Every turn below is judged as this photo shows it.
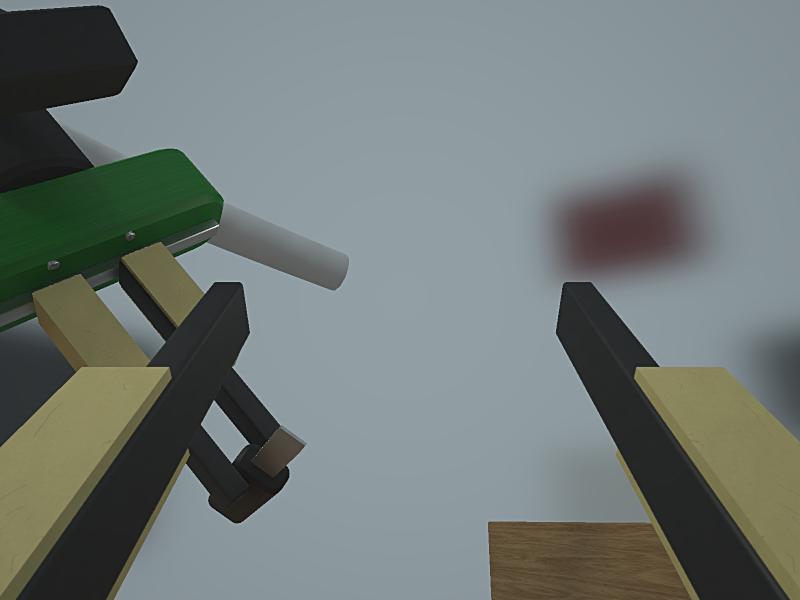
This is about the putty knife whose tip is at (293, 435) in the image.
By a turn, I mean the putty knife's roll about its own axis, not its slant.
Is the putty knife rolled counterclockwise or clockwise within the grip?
Counterclockwise

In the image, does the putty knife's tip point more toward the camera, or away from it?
Toward
